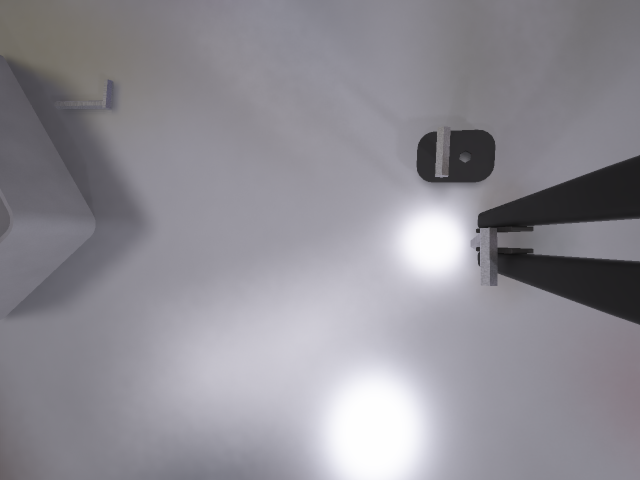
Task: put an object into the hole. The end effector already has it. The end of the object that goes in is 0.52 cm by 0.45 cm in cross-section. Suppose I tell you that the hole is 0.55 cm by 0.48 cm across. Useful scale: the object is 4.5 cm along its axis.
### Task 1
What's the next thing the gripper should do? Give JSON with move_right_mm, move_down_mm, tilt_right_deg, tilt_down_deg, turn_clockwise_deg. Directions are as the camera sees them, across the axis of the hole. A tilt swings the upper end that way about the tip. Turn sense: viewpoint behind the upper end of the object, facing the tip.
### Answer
{"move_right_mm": -3.2, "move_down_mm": -39.1, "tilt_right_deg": 1, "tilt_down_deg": 3, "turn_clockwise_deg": 3}
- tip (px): (476, 243)
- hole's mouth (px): (465, 156)
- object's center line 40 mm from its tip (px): (487, 237)
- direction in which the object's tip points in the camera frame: [0.31, 0.06, 0.95]
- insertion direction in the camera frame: [0.30, 0.00, 0.96]
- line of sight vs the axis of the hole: 13°
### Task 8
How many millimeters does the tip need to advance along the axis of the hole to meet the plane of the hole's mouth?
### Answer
Can't tell exactly when looking along the axis: roughly 4 to 23 mm. A look from the side would settle it.
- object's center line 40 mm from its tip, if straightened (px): (490, 245)
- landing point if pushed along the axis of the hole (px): (473, 243)
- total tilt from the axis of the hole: 4°
